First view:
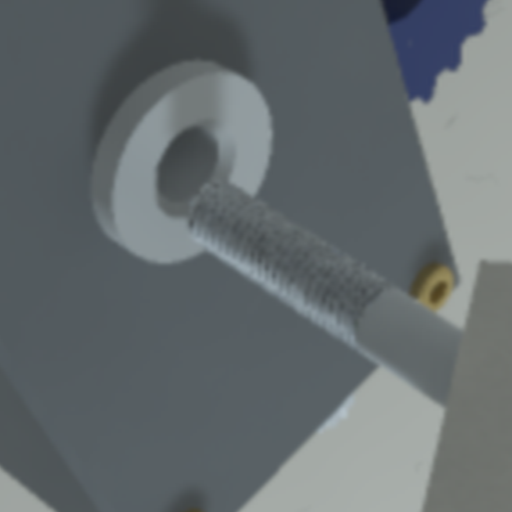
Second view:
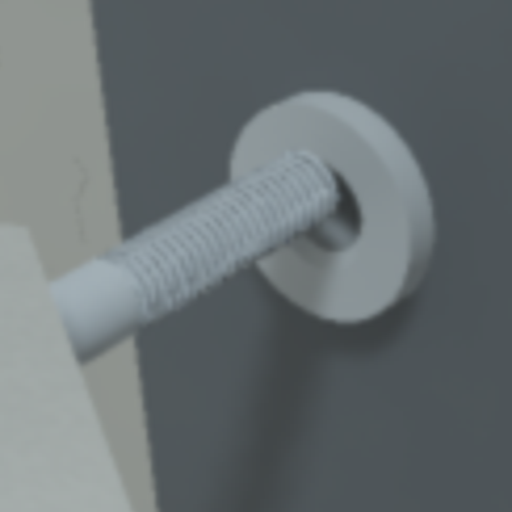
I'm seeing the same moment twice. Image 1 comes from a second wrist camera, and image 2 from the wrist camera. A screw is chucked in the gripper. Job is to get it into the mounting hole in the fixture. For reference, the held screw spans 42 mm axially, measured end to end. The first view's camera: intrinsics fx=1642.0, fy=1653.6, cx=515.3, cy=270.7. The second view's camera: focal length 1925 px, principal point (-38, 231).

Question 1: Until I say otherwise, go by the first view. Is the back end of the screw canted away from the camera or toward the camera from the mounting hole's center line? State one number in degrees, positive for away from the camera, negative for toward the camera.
-3

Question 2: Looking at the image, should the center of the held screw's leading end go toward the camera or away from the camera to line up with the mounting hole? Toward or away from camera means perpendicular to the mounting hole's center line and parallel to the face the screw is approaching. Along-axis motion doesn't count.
toward

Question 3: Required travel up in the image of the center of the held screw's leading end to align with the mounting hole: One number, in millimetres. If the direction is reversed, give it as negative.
2.3

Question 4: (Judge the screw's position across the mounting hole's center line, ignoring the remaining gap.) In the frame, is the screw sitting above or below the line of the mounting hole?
Below
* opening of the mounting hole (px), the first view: (195, 169)
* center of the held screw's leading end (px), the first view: (212, 211)
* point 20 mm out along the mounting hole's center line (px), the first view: (363, 270)
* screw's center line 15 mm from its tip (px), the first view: (329, 288)
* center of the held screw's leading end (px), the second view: (306, 185)
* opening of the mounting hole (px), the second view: (316, 213)
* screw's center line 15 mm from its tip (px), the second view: (170, 264)
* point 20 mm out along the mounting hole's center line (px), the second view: (127, 309)
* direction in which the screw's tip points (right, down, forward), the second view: [0.73, -0.38, 0.57]
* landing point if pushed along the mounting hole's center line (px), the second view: (324, 177)
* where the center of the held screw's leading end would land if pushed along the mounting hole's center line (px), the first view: (197, 202)
